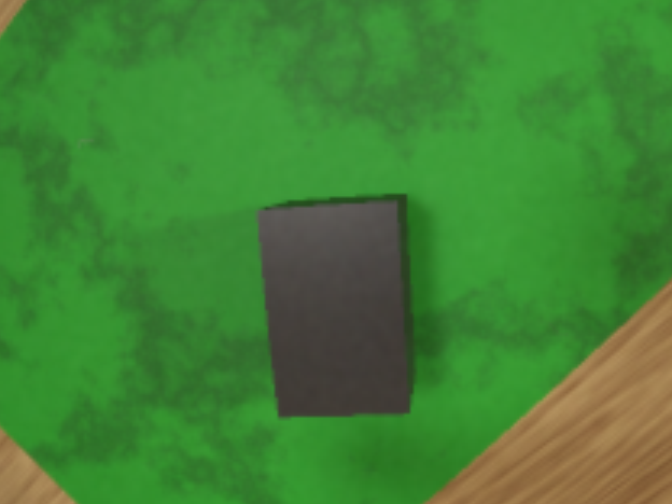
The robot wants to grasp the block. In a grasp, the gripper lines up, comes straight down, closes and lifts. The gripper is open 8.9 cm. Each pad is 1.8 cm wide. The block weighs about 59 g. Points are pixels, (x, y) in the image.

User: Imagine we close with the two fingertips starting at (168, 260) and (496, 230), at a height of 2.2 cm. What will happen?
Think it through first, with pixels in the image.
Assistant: Way in: clear.
The fingers overlap it by 1.3 cm from their tips.
Width at the pads: 3.4 cm
Once gripped, the pads press on it head-on.
Weight: about 59 g
Center of mass: (344, 299), 1.6 cm horizontally from the middle of where it's gripped
The pads can hold that.
Answer: It's held firmly, and lifts cleanly.
